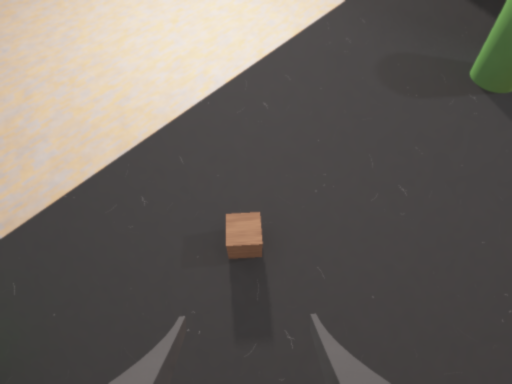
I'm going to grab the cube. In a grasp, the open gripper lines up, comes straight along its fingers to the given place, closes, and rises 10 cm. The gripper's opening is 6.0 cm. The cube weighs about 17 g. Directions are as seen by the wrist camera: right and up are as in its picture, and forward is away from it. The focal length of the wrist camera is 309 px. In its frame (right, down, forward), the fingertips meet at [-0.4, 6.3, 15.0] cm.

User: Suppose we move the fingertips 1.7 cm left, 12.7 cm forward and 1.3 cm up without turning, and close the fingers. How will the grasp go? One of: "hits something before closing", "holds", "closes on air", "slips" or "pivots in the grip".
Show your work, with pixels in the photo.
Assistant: Open fingertips: [198, 248] and [266, 247]
Their height above the table: 1.1 cm
Way in: clear.
The fingers overlap it by 1.4 cm from their tips.
Width at the pads: 3.0 cm
Once gripped, the pads press on it head-on.
Weight: about 17 g
Center of mass: [244, 235]
The pads can hold that.
Answer: holds
